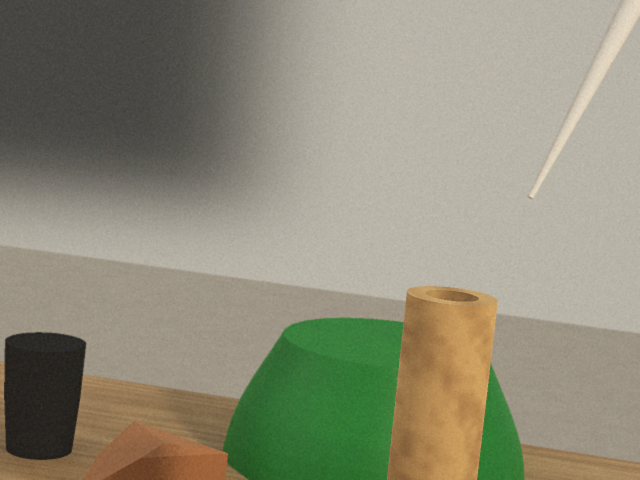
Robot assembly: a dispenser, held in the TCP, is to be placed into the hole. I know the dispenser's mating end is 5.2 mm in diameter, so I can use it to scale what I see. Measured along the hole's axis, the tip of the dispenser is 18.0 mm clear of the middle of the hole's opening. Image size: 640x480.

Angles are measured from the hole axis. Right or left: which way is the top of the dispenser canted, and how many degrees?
Right, 21 degrees
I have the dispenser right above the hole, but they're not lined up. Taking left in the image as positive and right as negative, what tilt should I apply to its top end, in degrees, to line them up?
21°
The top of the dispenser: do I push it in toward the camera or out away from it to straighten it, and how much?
In toward the camera, 21 degrees
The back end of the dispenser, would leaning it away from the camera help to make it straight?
No
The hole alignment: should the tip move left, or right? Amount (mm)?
12 mm left
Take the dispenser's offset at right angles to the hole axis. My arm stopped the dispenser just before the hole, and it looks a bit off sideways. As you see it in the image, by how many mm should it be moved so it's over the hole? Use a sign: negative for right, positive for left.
+12 mm
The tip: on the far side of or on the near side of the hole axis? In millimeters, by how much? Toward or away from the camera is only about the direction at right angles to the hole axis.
8 mm to the far side
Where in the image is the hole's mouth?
(452, 295)
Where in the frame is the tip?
(530, 197)
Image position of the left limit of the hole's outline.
(425, 292)
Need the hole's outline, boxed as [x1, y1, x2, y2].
[425, 290, 478, 301]
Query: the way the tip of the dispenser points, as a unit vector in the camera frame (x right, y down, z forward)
[-0.48, 0.87, -0.15]
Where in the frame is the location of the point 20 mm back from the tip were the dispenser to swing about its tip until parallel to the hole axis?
(543, 86)
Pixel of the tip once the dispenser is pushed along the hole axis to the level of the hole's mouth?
(518, 295)
